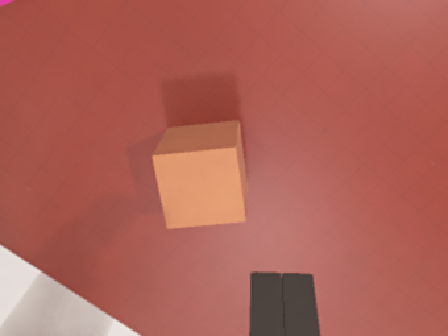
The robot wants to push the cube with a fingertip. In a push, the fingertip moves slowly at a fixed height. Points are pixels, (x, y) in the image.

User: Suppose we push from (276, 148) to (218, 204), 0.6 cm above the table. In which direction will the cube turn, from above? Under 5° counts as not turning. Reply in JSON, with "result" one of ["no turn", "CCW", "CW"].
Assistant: {"result": "CW"}
